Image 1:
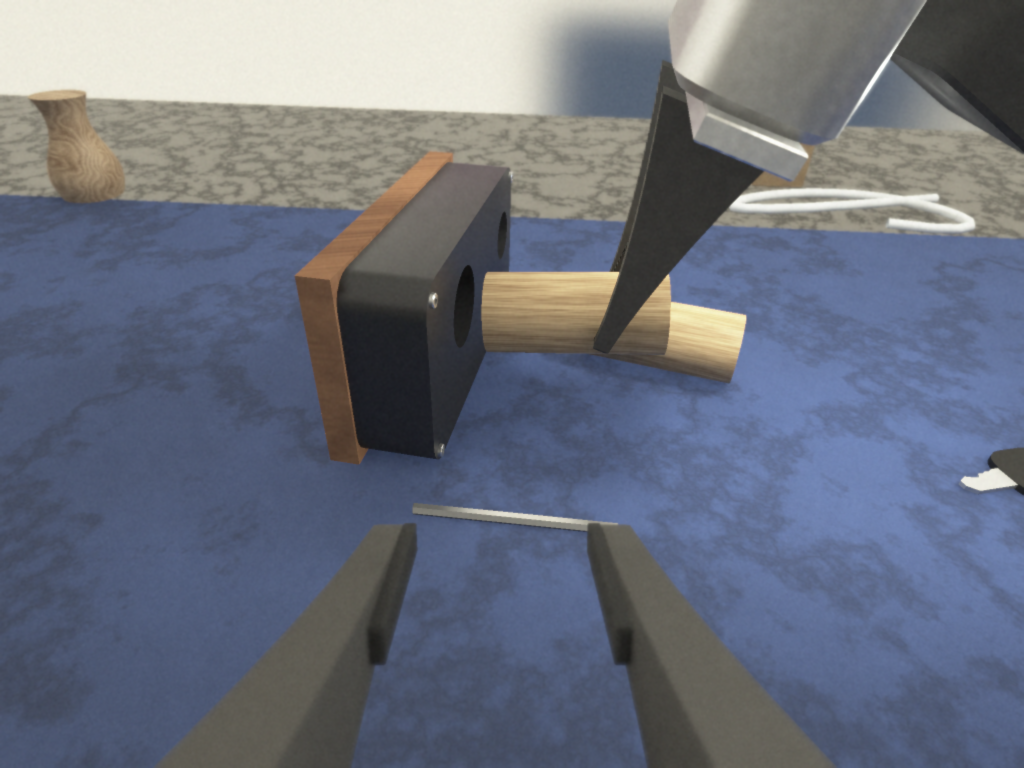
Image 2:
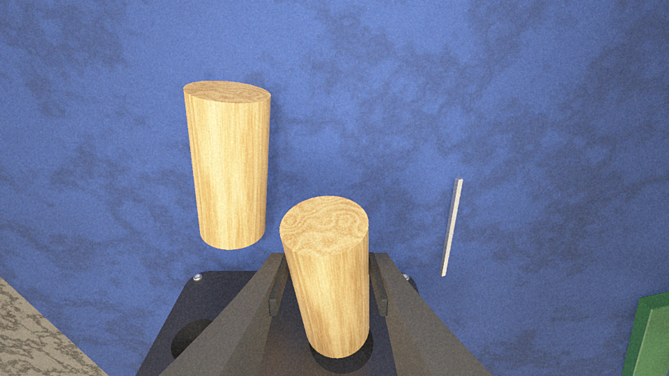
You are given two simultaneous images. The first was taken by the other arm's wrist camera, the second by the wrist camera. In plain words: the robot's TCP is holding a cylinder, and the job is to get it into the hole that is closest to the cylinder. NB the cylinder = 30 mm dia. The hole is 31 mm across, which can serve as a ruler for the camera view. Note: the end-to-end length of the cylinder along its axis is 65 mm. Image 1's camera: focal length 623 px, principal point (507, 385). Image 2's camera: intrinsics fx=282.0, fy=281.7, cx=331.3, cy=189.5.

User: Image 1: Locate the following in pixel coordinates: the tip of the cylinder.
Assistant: (488, 312)
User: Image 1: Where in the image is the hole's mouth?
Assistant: (464, 306)
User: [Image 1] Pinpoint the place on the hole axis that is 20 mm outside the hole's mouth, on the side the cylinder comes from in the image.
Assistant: (517, 312)
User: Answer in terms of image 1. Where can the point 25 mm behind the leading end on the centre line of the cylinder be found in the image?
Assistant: (554, 312)
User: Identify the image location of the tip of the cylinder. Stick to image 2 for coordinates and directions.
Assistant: (337, 324)
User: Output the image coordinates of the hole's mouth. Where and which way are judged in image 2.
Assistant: (341, 339)
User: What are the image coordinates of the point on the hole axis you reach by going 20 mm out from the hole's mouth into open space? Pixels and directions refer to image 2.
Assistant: (341, 313)
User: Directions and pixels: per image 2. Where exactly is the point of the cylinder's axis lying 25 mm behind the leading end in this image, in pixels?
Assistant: (333, 293)
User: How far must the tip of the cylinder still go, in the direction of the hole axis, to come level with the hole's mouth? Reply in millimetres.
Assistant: 8.6 mm
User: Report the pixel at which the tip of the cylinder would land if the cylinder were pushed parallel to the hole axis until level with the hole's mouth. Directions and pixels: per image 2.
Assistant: (337, 334)
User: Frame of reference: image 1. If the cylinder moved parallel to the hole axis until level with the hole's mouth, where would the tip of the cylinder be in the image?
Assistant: (466, 309)
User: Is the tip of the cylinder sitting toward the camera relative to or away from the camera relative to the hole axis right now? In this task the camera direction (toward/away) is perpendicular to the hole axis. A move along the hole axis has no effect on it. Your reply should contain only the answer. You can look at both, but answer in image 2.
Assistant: away
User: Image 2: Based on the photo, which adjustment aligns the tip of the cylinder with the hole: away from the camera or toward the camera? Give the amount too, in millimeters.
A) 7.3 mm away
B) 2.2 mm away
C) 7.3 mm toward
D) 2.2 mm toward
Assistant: D
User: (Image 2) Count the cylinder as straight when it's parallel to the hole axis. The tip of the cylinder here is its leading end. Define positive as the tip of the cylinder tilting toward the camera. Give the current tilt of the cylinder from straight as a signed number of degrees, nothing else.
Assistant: -5
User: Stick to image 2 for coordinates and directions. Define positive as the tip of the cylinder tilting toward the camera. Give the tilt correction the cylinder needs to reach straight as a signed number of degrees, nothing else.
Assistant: 5
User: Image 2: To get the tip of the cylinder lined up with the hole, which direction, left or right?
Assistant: right
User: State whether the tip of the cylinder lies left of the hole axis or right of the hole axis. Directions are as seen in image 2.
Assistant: left
